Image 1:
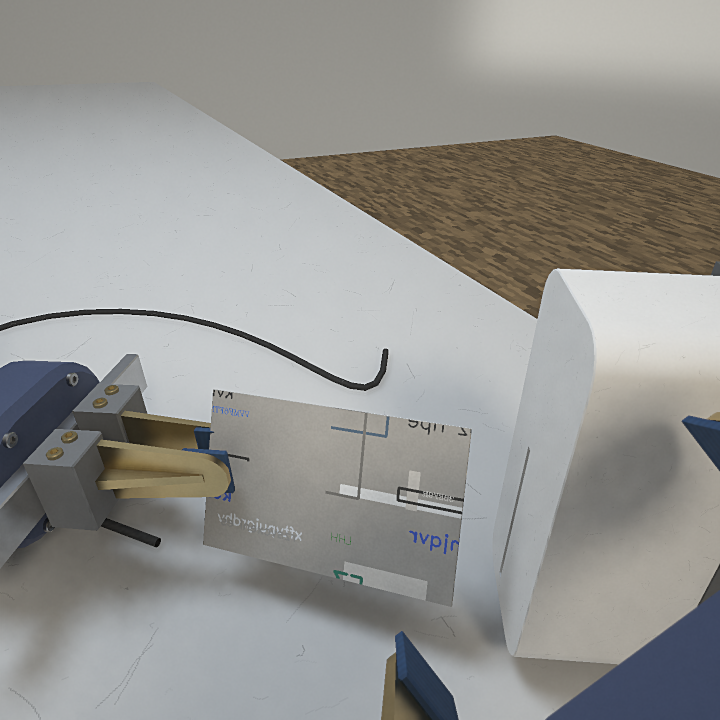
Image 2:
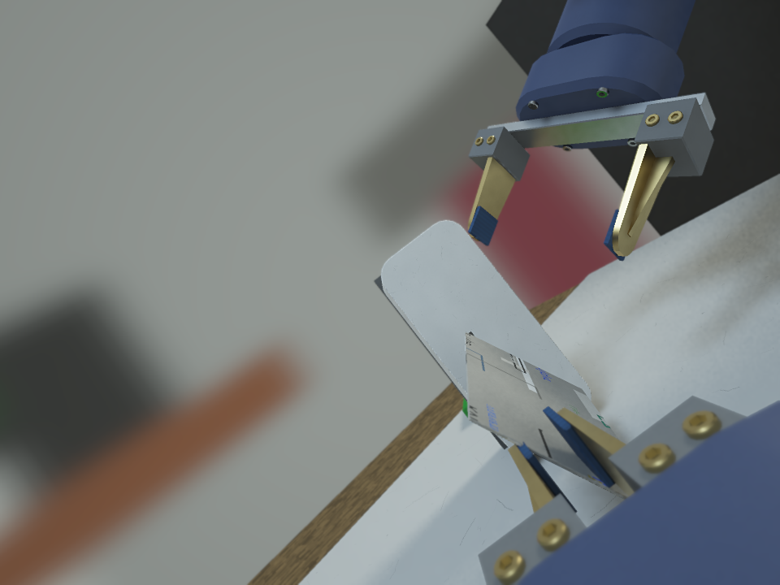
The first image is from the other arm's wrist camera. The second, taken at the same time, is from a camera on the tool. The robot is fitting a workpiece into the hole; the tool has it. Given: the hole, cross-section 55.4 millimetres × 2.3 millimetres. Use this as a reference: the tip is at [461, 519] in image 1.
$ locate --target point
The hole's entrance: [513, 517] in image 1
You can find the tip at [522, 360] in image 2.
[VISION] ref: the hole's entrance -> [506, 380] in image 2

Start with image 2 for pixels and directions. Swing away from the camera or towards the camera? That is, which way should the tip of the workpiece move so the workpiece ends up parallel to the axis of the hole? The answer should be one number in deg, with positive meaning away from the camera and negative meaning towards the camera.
-4

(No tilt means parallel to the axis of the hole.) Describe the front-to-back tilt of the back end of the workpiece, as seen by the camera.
Leaning toward the camera

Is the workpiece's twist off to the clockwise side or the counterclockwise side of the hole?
counterclockwise

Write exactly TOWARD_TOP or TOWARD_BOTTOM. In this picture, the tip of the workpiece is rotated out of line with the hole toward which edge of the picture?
TOWARD_TOP

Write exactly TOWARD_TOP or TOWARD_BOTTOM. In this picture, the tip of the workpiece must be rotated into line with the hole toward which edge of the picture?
TOWARD_BOTTOM

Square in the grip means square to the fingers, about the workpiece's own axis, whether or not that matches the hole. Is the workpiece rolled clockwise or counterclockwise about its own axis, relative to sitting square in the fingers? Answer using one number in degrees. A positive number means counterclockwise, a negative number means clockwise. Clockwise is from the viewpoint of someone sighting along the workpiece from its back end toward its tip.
+27

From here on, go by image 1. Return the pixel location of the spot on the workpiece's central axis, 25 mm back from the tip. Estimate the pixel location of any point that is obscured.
[380, 502]

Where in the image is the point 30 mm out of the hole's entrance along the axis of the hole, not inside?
[416, 510]

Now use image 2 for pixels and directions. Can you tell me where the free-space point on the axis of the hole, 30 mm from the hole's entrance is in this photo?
[526, 389]

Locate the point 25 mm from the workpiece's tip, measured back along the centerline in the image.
[531, 381]

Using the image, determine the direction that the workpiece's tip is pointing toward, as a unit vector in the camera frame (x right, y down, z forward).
[0.15, -0.15, 0.98]

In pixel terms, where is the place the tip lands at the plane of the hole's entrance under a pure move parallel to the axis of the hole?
[511, 358]

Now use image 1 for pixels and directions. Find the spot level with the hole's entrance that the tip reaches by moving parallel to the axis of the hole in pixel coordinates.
[521, 522]

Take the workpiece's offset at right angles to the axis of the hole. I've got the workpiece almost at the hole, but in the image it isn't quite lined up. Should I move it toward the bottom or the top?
top

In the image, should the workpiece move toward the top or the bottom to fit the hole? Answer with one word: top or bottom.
top
